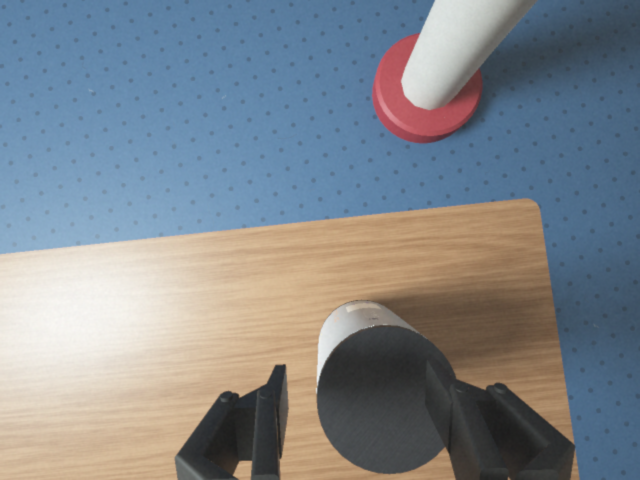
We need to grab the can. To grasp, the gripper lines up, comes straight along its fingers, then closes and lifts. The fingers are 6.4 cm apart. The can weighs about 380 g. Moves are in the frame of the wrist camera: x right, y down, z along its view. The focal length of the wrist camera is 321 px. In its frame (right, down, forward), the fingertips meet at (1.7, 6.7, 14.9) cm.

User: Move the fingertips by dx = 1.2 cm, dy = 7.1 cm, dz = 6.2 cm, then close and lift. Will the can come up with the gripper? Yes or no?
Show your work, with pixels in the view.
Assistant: Open fingertips: (314, 452) and (412, 449)
Their height above the table: 6.2 cm
Way in: clear.
Between the pads: nothing. They close 0.5 cm to the side of it.
Answer: No

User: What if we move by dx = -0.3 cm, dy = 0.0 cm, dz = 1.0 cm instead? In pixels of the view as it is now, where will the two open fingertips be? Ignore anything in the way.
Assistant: (283, 377) and (413, 373)

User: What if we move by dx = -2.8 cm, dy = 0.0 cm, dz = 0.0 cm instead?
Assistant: (227, 387) and (365, 383)

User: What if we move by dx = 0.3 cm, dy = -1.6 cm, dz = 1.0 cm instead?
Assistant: (294, 345) and (424, 341)

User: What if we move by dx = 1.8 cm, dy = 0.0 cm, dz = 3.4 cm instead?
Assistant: (326, 359) and (438, 356)

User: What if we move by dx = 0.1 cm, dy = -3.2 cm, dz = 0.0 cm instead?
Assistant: (289, 317) and (427, 312)

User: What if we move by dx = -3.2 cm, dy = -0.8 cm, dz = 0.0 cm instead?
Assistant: (217, 370) and (355, 365)

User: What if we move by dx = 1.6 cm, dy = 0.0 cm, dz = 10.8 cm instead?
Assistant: (320, 325) and (400, 322)

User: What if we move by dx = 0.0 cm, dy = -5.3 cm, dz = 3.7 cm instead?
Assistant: (294, 265) and (404, 261)
